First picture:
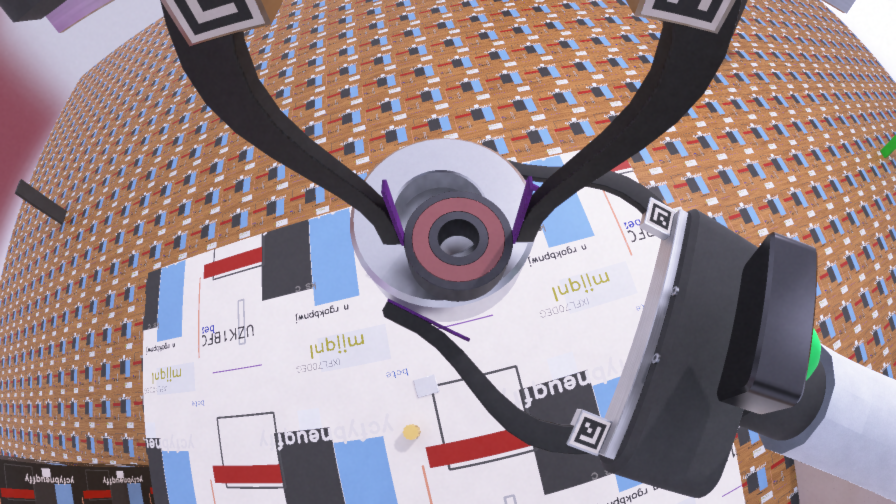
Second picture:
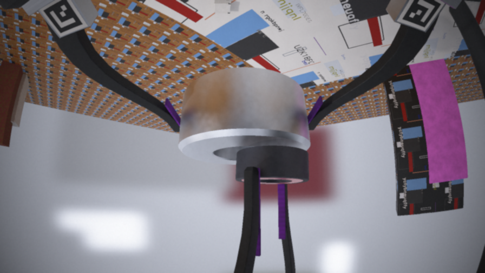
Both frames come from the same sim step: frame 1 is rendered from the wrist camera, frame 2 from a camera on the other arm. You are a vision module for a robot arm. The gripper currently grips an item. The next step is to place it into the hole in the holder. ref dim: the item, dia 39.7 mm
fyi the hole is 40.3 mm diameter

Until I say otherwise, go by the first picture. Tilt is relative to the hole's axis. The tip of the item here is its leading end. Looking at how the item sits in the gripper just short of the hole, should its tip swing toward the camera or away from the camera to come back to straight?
Its tip should swing 2.4° away from the camera.
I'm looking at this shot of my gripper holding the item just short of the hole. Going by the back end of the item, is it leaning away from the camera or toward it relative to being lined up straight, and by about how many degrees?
Away from the camera, 2.4°
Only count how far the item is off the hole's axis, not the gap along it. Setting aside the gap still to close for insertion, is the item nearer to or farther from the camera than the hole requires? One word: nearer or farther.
nearer
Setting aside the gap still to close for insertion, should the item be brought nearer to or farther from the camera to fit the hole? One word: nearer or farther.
farther
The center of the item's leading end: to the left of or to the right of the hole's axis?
right
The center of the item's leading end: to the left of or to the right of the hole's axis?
right
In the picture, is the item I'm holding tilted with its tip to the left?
Yes
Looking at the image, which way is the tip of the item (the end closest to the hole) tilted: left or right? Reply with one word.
left
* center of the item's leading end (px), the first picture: (457, 253)
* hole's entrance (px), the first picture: (439, 211)
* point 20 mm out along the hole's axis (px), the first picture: (436, 187)
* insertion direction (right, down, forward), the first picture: [0.03, 0.35, 0.94]
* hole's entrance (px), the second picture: (245, 154)
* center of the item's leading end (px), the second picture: (272, 155)
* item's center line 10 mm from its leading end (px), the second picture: (272, 172)
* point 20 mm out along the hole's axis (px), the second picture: (245, 186)
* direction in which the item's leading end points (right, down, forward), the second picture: [0.04, -0.95, 0.31]
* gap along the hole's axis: 4.0 mm
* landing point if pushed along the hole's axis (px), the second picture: (272, 148)
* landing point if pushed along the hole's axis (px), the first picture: (457, 256)
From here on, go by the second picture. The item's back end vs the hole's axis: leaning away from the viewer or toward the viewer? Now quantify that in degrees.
toward, 0.6 degrees
